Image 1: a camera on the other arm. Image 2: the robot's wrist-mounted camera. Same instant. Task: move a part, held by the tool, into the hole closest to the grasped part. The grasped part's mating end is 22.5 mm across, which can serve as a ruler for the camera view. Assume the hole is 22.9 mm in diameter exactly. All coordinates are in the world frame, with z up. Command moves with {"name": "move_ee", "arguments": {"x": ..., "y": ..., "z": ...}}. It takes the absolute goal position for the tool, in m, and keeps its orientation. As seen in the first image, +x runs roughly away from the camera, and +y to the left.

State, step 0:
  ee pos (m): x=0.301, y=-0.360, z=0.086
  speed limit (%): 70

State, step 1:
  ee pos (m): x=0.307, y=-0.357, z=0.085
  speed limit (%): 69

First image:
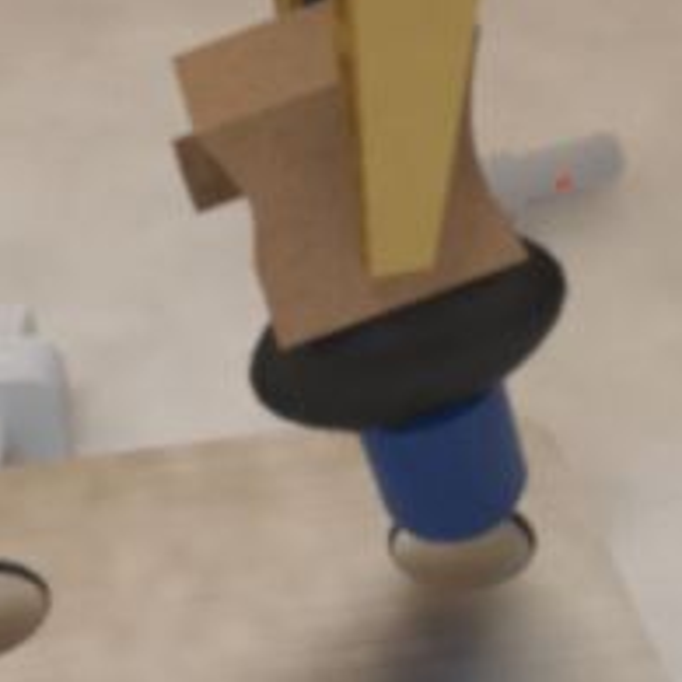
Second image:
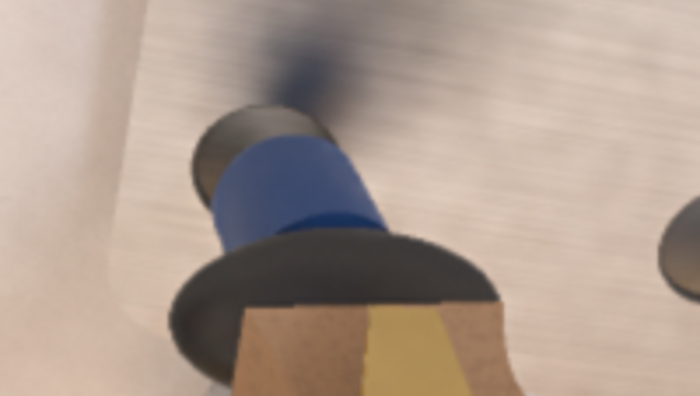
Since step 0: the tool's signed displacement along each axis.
x=0.006, y=0.003, z=-0.001
